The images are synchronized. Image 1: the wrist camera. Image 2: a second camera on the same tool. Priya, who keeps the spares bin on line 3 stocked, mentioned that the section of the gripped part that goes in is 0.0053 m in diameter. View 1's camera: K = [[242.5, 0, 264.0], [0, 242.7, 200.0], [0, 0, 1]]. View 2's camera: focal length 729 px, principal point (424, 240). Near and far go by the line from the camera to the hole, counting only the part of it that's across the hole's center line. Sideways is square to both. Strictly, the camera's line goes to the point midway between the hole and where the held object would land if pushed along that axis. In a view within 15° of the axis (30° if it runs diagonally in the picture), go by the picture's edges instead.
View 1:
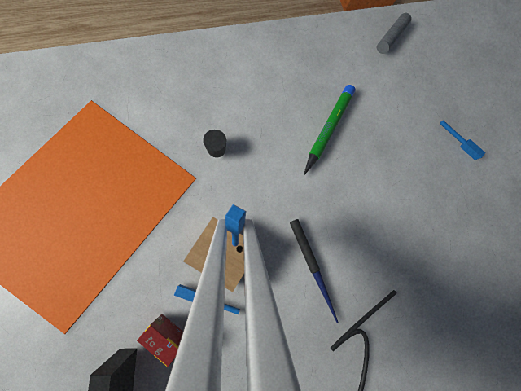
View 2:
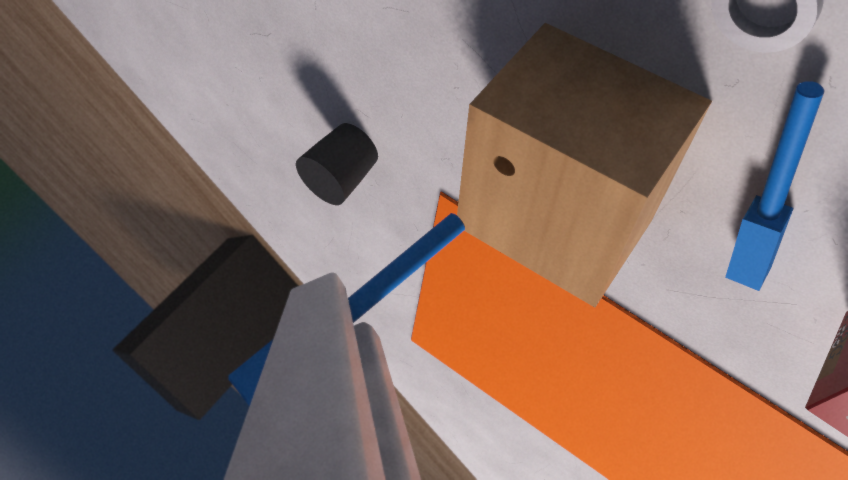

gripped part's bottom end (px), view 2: (458, 221)
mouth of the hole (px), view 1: (239, 248)

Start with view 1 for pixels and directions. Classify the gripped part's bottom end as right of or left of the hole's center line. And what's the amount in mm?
4.0 mm left
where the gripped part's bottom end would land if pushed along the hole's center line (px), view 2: (494, 177)
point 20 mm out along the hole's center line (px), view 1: (240, 249)
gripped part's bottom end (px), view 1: (235, 243)
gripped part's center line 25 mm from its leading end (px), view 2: (380, 285)

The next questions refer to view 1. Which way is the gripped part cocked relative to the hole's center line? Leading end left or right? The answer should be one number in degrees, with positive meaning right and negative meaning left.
0

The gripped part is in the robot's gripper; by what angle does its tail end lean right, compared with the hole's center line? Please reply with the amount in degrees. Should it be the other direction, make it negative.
0
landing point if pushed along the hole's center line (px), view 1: (235, 243)
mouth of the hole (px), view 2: (504, 166)
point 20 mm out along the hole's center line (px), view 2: (459, 220)

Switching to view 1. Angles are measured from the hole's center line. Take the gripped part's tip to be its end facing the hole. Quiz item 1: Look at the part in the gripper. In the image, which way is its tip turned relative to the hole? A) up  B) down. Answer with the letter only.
B

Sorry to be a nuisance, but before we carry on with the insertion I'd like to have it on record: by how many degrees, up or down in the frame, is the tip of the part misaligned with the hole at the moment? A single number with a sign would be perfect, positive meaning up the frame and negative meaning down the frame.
-15°
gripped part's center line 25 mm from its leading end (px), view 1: (235, 234)
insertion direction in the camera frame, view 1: [-0.11, 0.18, 0.98]

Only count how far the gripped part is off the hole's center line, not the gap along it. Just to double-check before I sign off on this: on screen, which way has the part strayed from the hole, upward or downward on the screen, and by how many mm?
Upward, 4.7 mm

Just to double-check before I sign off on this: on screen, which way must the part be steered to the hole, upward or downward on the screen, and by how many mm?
Downward, 4.7 mm
